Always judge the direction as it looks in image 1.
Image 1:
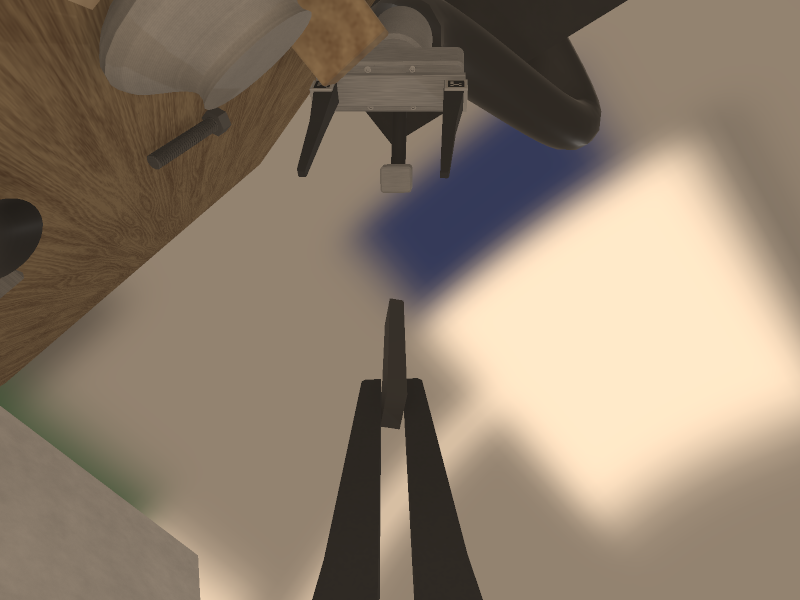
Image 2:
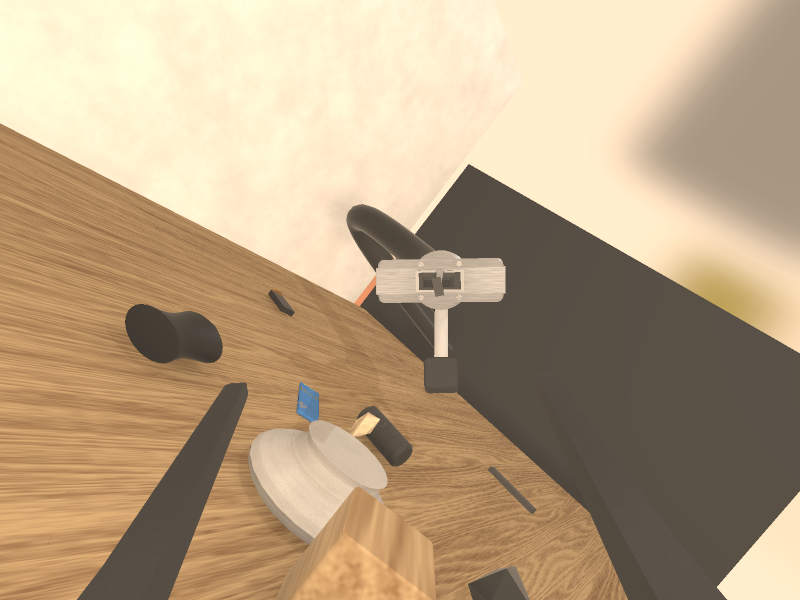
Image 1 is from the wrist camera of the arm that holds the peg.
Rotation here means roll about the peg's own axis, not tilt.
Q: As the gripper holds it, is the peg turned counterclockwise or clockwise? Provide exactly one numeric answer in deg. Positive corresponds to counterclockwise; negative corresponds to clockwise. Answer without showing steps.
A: -11
